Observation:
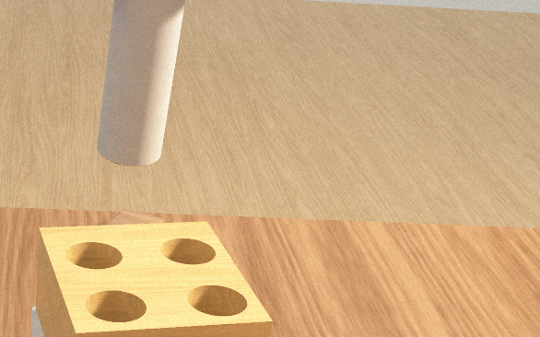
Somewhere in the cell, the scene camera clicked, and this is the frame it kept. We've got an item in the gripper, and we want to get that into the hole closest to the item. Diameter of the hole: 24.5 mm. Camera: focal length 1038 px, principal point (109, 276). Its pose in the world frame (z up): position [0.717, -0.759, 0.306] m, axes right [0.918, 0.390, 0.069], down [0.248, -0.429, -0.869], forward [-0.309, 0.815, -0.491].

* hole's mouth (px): (115, 306)
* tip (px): (128, 152)
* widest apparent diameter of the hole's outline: 61 px
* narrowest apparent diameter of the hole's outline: 32 px
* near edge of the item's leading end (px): (127, 166)
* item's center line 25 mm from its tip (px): (137, 90)
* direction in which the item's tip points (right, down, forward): [-0.11, 0.82, 0.56]
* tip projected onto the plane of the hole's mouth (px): (115, 303)
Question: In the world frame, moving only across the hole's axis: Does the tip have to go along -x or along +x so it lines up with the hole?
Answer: +x
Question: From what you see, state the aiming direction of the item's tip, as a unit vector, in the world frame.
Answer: [-0.07, 0.06, -1.00]
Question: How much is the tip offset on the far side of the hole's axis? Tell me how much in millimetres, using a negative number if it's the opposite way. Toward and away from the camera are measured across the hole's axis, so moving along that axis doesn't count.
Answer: +2.2
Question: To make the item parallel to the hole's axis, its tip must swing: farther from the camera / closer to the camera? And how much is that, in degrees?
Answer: 4.6° closer
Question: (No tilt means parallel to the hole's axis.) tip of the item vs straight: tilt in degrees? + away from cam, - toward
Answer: +4.6°
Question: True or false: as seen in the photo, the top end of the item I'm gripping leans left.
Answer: False
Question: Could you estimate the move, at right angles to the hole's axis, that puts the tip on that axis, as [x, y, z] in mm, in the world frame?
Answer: [0.9, -2.0, 0.0]
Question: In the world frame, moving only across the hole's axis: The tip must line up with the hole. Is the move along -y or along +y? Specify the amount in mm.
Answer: 2.0 mm -y
